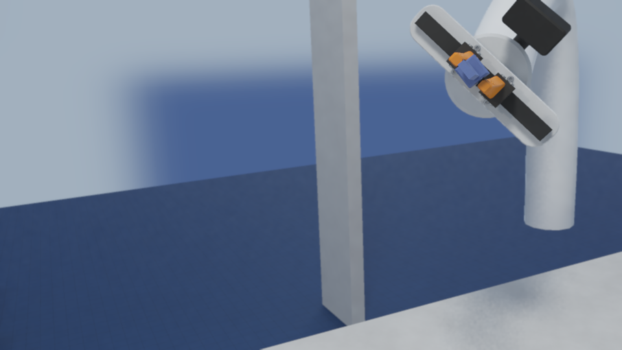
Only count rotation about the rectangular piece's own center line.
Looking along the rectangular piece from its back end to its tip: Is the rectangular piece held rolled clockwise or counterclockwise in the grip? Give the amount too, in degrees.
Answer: counterclockwise, 8°
